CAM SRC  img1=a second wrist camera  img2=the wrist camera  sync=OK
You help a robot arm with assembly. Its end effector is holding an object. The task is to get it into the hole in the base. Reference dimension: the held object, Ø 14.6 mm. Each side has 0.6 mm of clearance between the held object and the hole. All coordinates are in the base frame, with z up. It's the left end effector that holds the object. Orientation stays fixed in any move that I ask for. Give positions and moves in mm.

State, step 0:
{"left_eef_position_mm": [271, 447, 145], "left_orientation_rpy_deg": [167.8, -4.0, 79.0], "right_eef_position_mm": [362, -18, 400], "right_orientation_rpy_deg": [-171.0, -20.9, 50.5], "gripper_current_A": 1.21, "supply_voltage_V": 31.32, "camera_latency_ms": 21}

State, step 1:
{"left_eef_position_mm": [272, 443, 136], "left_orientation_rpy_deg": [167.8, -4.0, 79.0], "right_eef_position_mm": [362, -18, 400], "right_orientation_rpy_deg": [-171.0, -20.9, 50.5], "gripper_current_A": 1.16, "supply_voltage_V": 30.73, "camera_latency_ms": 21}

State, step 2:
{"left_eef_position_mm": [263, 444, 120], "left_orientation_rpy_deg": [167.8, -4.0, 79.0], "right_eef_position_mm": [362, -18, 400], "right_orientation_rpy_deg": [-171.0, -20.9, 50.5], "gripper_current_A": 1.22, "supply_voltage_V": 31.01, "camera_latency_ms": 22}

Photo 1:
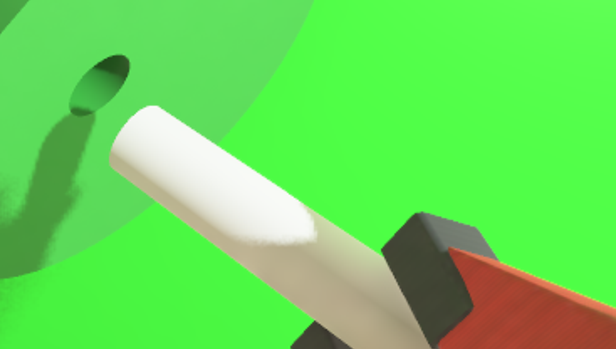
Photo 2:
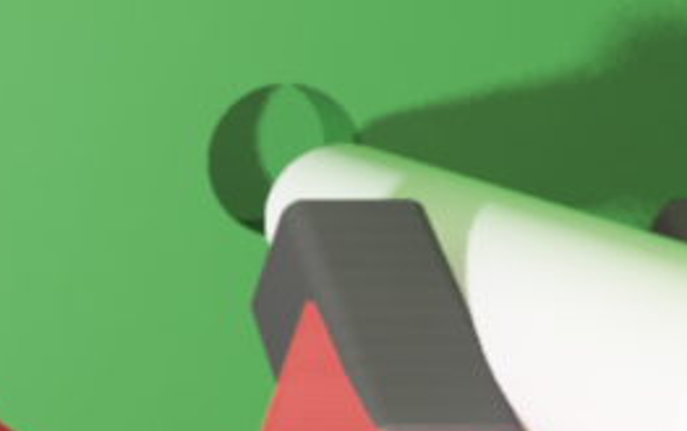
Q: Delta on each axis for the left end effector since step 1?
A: [-9, 1, -16]
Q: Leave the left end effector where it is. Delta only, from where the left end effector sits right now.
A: [0, 0, 0]
